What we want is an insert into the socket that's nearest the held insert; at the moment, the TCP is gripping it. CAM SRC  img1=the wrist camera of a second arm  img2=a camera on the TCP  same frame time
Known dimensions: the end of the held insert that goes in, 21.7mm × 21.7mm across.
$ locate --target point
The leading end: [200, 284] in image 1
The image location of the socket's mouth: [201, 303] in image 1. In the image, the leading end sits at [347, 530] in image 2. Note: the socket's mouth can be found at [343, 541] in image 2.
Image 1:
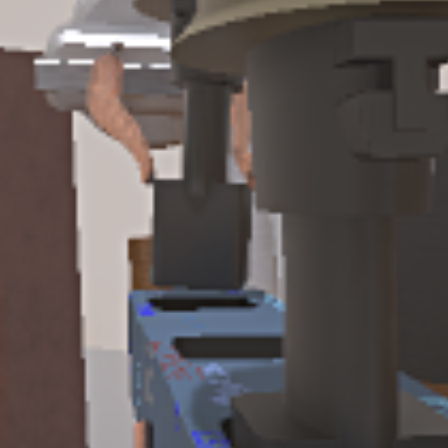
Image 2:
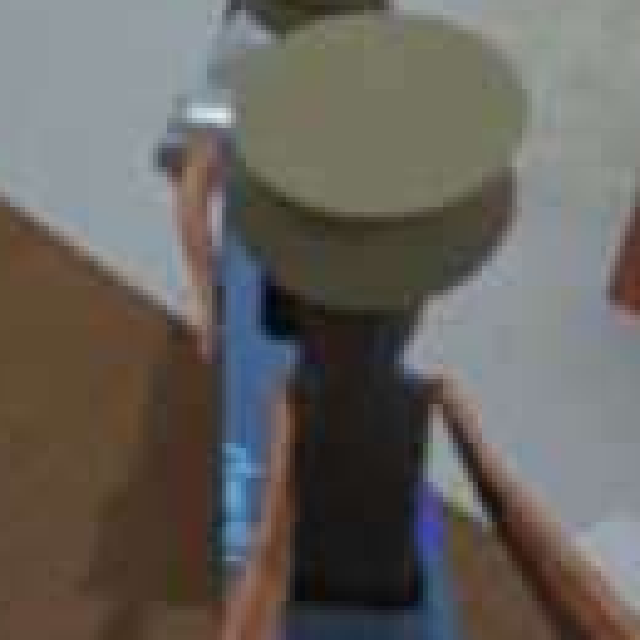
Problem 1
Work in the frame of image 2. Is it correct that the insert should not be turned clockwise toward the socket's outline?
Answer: Yes
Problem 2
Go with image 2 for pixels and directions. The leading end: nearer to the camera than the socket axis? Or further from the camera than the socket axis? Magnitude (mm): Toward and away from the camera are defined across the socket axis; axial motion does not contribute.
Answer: 1 mm nearer
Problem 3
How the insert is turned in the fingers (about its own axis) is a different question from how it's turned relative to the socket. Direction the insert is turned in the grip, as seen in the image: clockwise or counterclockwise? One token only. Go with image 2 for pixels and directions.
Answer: clockwise
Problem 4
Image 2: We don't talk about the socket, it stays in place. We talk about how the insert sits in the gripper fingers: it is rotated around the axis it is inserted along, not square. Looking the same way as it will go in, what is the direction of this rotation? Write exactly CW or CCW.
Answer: CW
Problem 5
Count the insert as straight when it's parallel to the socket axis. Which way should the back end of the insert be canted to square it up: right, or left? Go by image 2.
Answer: It should be canted right.
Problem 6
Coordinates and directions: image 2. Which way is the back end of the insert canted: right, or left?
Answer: It's canted left.
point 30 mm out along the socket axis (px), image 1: [200, 176]
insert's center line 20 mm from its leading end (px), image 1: [204, 200]
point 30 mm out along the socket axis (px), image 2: [365, 401]
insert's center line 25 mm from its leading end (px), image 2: [357, 410]
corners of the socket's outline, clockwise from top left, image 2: [264, 478], [408, 483], [432, 613], [269, 608]
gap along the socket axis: 4 mm
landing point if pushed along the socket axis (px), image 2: [344, 549]
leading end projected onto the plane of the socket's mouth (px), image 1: [200, 302]
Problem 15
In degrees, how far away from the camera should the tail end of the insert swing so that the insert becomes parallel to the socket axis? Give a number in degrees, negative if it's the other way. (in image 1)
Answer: 0
